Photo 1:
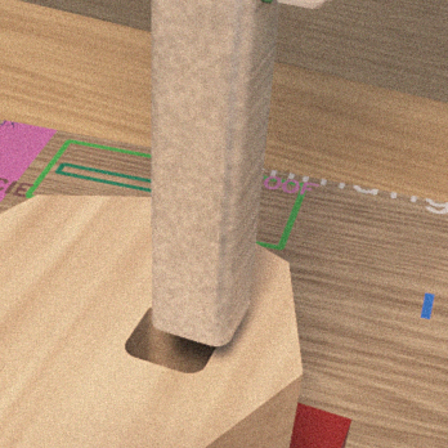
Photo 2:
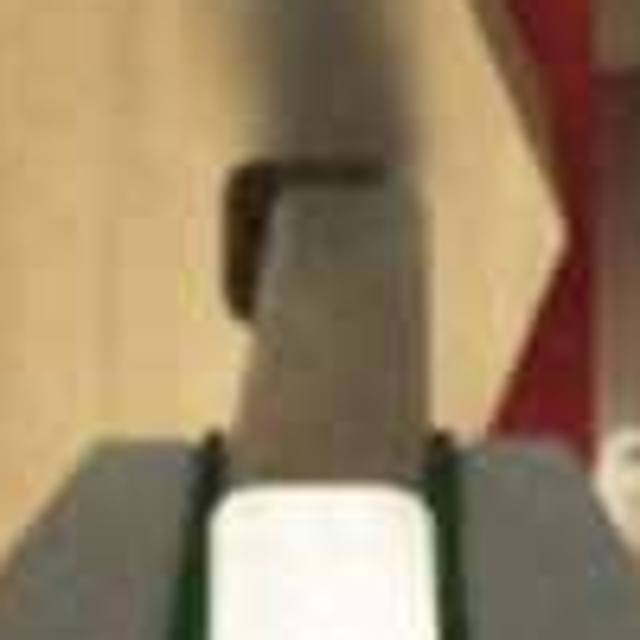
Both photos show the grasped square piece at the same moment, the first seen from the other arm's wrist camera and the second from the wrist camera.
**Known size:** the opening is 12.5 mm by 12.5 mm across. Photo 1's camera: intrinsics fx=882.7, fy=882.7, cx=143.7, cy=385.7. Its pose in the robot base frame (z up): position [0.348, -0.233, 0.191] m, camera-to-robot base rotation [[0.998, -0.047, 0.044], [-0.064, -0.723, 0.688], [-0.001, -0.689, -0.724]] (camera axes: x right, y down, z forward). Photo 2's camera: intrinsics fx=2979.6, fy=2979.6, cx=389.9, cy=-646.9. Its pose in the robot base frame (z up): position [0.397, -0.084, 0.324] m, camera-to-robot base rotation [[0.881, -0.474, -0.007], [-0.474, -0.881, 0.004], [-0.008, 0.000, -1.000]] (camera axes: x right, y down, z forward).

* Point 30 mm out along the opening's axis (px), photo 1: [181, 159]
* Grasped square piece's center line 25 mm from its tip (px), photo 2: [342, 384]
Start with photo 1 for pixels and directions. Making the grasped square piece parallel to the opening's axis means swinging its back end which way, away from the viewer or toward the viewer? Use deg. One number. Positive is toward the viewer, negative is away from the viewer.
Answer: 0.2
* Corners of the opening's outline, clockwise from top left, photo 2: [221, 159], [389, 159], [390, 328], [222, 328]
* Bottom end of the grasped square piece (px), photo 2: [353, 265]
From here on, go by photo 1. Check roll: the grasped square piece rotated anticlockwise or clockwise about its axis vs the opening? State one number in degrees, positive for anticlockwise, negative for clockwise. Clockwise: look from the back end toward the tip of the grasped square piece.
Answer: -0.2
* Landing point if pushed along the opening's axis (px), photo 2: [355, 240]
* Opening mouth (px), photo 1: [175, 337]
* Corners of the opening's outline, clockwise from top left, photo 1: [153, 300], [230, 323], [199, 377], [118, 352]
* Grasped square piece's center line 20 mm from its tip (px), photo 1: [207, 191]
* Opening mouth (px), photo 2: [306, 243]
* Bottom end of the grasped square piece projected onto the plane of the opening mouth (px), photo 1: [199, 343]
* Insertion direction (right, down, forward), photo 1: [0.00, 0.69, 0.72]
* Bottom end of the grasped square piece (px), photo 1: [201, 312]
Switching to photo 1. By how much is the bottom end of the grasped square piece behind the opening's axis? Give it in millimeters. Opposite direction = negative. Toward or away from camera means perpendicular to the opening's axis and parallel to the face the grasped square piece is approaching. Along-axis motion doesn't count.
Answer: -1.0
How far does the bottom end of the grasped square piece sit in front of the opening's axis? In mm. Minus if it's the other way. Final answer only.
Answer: 1.0
